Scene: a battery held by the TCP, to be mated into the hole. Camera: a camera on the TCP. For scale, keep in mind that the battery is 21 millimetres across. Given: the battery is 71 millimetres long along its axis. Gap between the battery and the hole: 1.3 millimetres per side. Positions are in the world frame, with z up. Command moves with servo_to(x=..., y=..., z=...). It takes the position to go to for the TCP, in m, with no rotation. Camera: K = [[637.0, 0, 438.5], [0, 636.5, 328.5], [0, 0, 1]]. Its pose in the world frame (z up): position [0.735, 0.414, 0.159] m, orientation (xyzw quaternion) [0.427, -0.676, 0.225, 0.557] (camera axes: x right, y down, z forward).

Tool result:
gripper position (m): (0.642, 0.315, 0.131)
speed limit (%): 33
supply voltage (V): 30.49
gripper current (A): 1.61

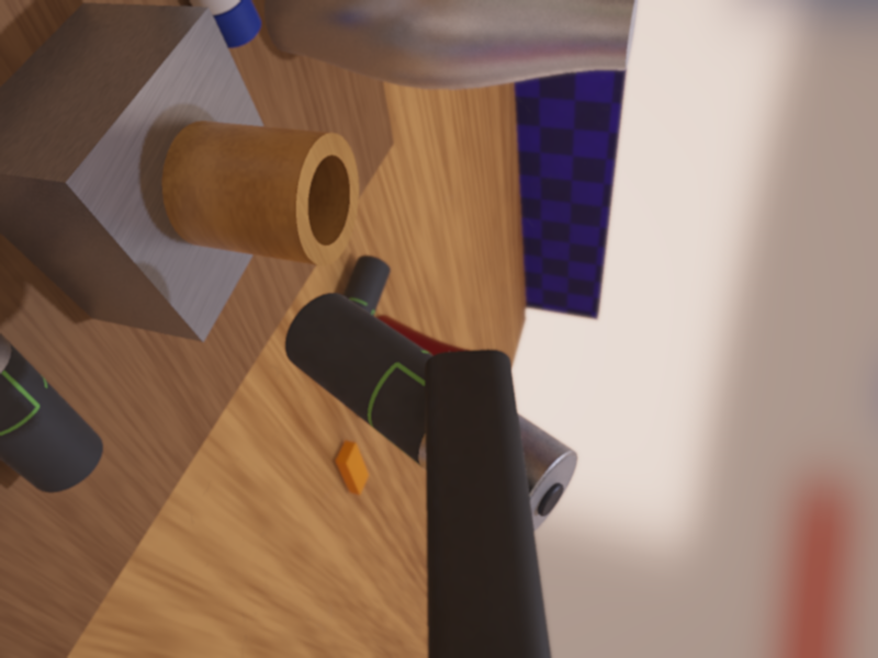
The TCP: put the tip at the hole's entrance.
servo_to(x=0.665, y=0.290, z=0.124)
